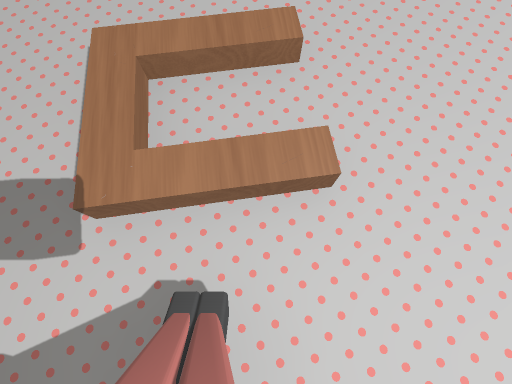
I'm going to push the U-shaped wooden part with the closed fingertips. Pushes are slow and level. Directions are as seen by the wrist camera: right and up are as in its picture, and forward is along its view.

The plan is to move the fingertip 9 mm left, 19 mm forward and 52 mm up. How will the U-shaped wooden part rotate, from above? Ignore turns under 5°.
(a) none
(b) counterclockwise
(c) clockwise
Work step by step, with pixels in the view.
The push goes from (202, 302) to (191, 164).
In the view, it goes mostly up.
The center of mass is at (187, 104). Projected to the push's height, it's at (185, 99).
The push's line passes through the center of mass.
Pushing up, through the center of mass, slides it with almost no turn.
Answer: a
